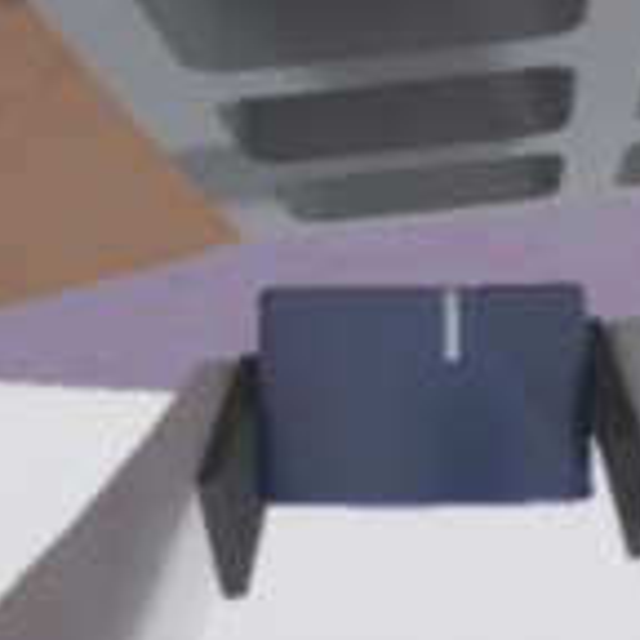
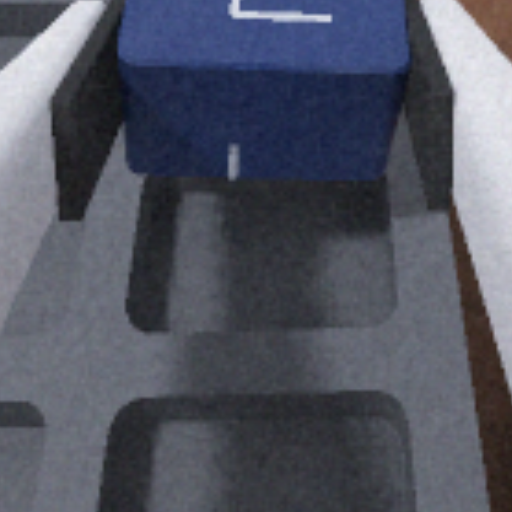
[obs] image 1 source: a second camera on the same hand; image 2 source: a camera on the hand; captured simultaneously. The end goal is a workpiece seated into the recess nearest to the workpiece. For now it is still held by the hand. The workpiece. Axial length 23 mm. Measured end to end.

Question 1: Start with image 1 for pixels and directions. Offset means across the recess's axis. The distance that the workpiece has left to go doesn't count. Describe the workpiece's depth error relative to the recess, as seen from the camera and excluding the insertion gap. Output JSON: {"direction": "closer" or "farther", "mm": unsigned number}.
{"direction": "farther", "mm": 10}
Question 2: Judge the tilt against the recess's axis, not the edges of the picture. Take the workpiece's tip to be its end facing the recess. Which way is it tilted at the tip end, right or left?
right
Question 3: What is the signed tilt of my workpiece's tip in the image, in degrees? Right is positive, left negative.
5.1°
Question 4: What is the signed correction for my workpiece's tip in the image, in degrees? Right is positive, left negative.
-5.1°
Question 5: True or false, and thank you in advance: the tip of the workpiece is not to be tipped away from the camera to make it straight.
False
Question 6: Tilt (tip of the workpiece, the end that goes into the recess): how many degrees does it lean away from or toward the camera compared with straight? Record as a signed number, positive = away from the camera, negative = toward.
-3.7°
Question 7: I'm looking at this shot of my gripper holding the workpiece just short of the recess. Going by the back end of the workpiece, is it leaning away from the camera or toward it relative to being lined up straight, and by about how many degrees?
Away from the camera, 3.7°
